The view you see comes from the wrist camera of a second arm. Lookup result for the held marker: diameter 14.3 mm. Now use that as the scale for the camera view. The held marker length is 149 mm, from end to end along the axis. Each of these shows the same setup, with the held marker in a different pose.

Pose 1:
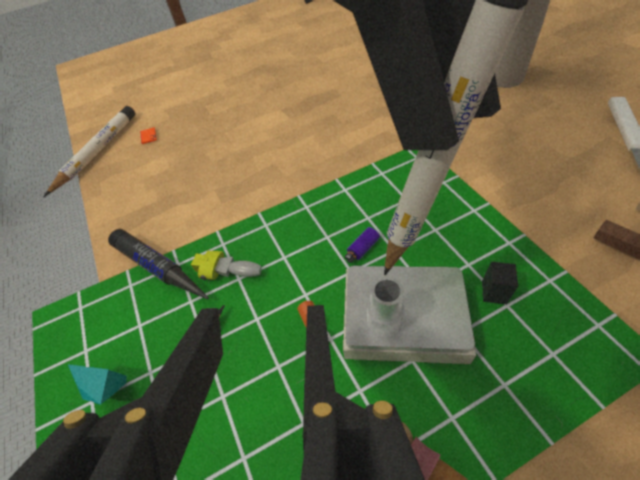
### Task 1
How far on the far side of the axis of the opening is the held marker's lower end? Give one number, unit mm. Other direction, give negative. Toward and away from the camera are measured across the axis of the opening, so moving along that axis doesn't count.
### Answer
+3

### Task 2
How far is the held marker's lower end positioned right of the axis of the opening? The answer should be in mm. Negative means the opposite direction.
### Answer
-2

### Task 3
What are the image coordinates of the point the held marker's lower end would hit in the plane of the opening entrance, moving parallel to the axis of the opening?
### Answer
[384, 286]

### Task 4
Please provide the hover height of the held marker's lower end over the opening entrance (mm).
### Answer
13 mm

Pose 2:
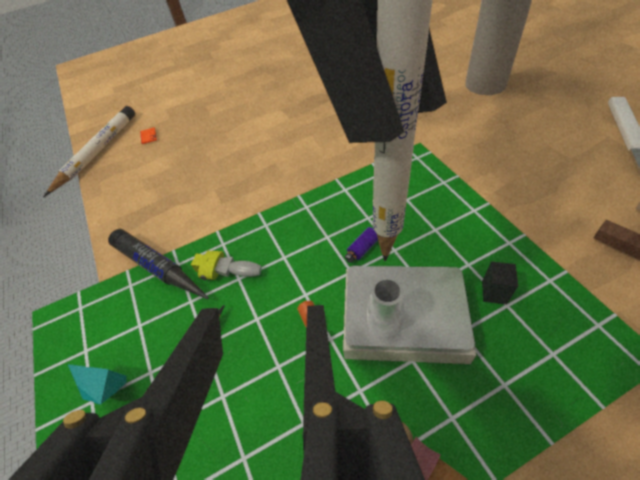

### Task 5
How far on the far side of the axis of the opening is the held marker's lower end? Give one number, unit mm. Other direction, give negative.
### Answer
+5

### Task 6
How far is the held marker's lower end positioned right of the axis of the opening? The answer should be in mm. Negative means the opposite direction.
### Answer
-3

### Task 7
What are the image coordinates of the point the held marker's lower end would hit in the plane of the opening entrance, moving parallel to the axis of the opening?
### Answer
[383, 282]

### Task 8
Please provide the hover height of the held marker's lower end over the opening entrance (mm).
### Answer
23 mm

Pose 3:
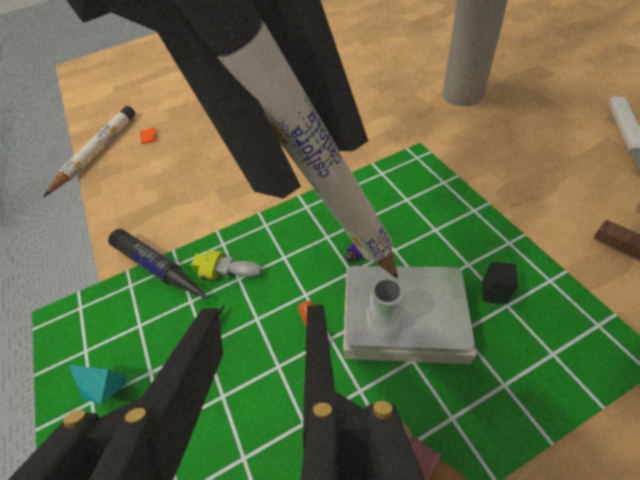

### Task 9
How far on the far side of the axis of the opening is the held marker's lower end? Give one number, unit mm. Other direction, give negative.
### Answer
-8

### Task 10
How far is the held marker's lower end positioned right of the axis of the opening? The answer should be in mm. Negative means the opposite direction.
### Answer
+4

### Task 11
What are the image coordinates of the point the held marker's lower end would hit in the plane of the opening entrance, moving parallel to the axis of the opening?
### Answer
[393, 303]

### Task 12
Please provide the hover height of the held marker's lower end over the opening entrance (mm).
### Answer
28 mm

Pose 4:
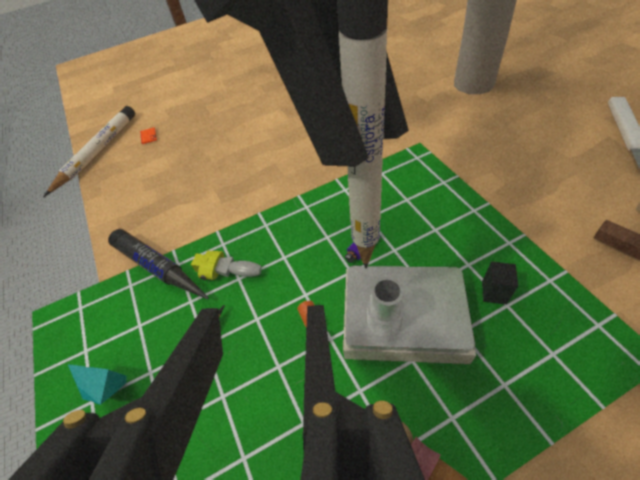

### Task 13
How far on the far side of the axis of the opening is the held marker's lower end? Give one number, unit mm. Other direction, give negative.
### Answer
+9

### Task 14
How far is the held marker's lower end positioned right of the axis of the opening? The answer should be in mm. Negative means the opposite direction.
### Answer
-13

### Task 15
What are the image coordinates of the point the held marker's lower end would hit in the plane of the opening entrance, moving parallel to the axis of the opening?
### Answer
[365, 275]

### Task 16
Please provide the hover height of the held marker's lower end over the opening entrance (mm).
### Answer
9 mm

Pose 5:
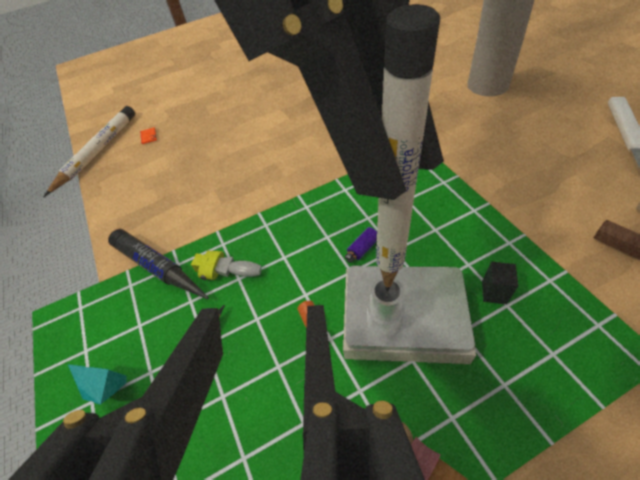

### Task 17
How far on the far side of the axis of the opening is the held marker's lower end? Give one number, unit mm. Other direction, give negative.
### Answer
0

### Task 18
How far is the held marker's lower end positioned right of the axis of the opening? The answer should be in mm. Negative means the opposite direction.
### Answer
0

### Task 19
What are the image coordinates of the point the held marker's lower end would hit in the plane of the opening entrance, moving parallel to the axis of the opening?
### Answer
[387, 290]

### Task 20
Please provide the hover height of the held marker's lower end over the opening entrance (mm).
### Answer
0 mm

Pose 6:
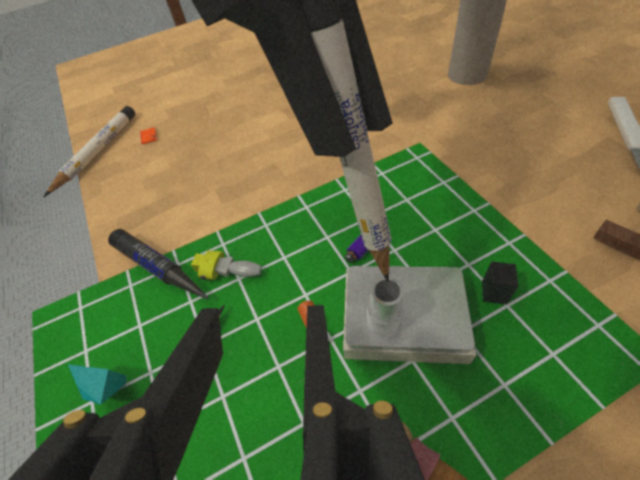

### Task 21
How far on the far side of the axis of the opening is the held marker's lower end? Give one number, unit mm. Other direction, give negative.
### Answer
+3

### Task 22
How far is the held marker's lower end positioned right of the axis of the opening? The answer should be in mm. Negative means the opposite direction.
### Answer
0

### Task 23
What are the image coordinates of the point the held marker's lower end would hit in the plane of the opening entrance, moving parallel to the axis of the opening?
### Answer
[387, 286]

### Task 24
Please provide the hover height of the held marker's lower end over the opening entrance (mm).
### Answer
6 mm

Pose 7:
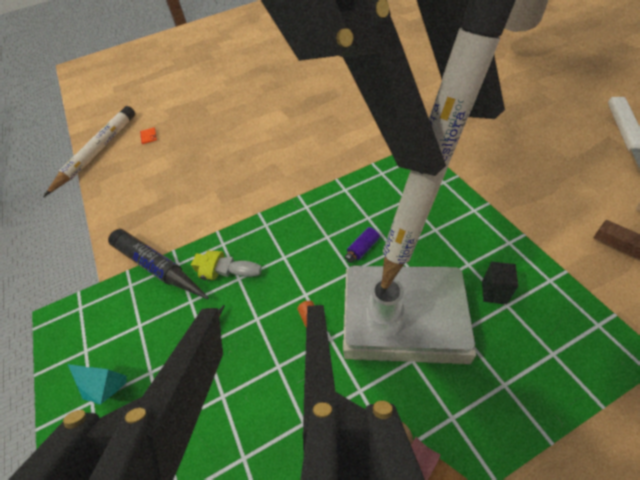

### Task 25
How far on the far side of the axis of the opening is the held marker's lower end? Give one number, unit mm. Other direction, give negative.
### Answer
-5

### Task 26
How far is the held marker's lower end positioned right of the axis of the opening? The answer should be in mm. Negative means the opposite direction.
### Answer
-3

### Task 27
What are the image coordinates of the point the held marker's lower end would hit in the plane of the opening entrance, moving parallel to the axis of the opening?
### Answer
[381, 297]

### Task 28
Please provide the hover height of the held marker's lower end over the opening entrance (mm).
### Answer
3 mm

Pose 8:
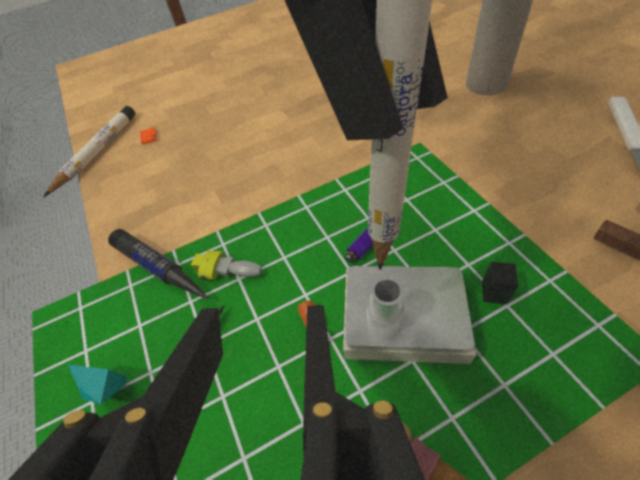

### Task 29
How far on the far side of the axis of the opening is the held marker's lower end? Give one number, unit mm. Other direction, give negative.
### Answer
-2

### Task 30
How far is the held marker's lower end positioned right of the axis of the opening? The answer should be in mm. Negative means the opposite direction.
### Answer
-5

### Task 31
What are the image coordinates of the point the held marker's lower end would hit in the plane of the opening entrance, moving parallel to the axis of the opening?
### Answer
[378, 293]

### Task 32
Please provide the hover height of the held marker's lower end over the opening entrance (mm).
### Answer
26 mm
